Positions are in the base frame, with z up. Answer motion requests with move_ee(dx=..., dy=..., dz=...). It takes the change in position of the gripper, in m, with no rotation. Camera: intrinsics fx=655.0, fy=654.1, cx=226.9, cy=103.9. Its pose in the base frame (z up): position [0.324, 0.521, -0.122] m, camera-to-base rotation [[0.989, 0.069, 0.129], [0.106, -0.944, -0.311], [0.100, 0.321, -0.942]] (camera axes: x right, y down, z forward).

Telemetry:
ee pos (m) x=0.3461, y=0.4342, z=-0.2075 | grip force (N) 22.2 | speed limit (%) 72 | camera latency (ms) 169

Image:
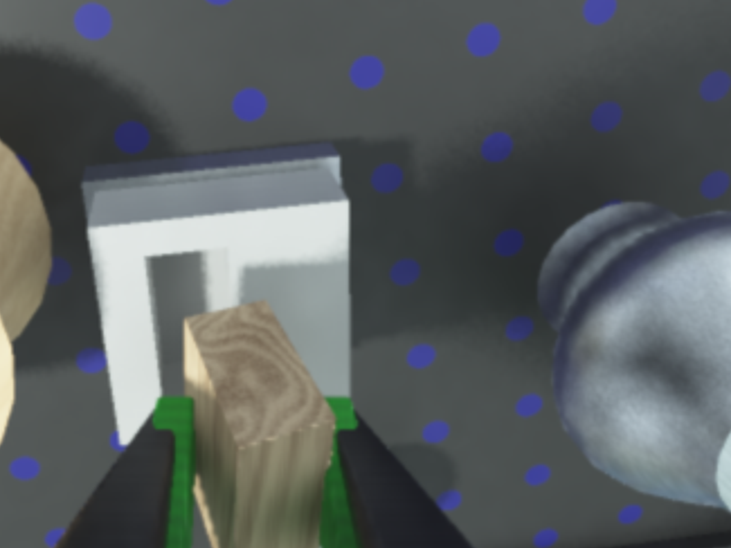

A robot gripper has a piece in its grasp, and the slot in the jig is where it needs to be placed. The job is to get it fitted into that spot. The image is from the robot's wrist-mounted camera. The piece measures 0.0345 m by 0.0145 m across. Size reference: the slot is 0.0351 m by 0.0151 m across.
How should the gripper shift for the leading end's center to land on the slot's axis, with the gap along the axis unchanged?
move_ee(dx=-0.0052, dy=0.0038, dz=0.0000)
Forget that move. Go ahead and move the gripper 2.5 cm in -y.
move_ee(dx=0.0000, dy=-0.0250, dz=0.0000)
